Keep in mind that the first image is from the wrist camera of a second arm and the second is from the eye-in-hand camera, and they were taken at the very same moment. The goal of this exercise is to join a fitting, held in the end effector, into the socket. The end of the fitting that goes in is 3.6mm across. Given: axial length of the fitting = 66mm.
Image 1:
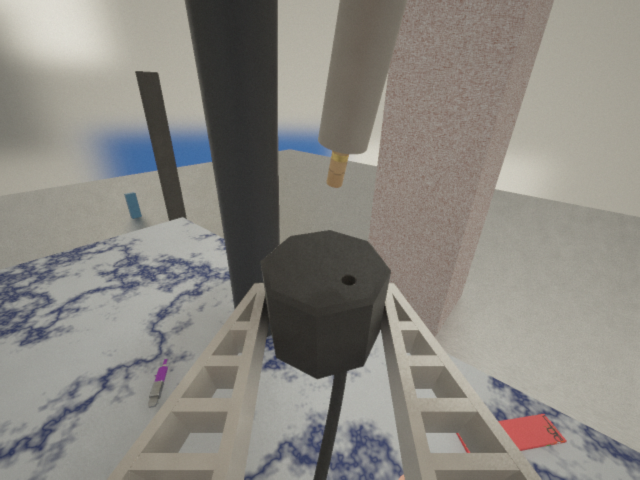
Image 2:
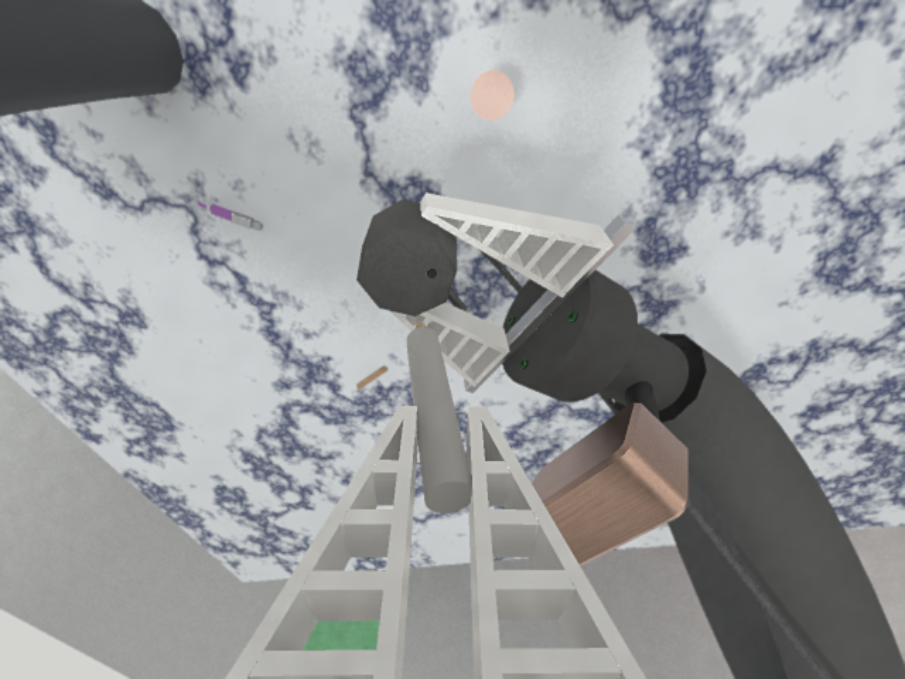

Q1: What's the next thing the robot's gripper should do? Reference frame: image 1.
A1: Swing the fitting's tail end 9.4° left and 3.7° to the far side, pivoting on its tip. Move the fitting 4.9 mm right. Then guide it straight in.

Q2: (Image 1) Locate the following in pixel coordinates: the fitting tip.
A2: (334, 183)

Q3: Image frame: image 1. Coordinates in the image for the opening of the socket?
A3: (348, 279)

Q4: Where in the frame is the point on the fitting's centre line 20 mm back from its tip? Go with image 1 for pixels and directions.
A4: (355, 84)

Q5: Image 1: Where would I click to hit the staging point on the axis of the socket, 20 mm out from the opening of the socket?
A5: (353, 215)

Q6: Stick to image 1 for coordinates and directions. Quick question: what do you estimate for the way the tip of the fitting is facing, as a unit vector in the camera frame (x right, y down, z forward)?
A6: [-0.17, 0.76, 0.63]

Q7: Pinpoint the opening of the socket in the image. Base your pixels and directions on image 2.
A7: (432, 273)

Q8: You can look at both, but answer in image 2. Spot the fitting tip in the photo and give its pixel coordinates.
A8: (419, 325)

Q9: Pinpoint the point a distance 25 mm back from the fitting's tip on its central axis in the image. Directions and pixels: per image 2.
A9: (427, 371)

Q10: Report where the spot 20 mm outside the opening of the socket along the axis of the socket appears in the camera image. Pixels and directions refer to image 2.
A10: (430, 303)

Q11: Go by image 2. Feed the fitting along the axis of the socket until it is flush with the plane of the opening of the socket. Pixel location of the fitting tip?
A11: (423, 282)

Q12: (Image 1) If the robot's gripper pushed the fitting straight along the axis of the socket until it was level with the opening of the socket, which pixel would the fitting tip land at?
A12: (331, 277)

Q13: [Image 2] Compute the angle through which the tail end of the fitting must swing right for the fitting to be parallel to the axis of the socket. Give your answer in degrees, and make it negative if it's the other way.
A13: -8.1

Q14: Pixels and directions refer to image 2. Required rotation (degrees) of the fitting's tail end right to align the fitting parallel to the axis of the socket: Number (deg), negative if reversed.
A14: -8.1
